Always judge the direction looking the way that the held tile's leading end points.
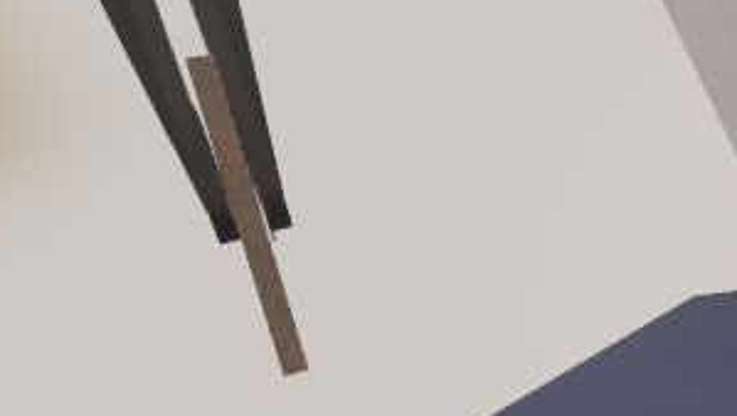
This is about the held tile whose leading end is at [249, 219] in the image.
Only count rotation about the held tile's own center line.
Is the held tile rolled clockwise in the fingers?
no
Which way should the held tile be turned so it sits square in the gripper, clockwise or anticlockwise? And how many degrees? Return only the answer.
clockwise, 3°
